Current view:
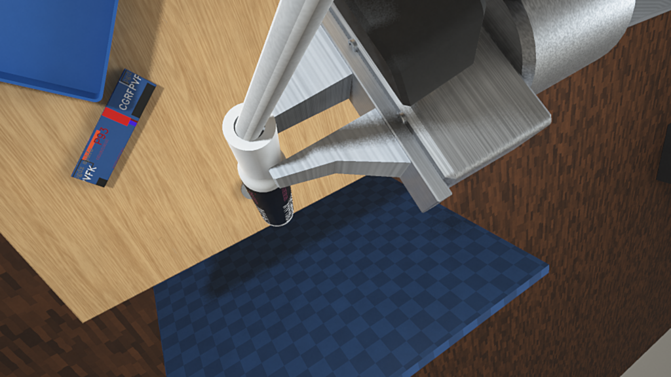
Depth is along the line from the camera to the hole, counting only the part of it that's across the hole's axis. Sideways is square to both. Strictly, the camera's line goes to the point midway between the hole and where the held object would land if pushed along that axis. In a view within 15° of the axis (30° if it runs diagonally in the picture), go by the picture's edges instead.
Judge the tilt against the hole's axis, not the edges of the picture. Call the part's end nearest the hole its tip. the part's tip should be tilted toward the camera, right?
yes
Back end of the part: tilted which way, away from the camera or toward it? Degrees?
Toward the camera, 8°
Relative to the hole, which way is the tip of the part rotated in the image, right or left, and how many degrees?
Left, 16 degrees
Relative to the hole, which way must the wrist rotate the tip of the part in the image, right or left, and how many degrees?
Right, 16 degrees
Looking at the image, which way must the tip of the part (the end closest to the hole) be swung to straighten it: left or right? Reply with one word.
right
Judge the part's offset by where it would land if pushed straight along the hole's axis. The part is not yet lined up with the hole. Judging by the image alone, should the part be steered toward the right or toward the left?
Toward the right
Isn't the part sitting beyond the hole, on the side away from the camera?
No
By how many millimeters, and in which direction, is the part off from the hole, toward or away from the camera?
1.5 mm toward the camera
